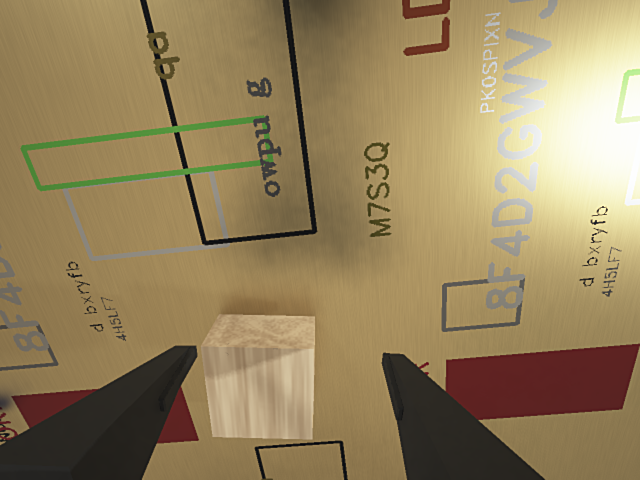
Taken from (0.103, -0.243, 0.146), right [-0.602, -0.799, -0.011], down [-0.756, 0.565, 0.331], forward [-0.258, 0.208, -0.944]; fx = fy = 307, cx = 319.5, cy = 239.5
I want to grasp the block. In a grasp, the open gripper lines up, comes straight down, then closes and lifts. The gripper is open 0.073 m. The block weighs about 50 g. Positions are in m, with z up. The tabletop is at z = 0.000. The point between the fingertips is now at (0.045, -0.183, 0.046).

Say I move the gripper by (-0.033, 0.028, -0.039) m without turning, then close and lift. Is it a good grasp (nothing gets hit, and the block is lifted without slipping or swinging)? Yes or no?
No

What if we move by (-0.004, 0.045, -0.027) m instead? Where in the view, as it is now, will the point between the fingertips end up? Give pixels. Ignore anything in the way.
(231, 365)
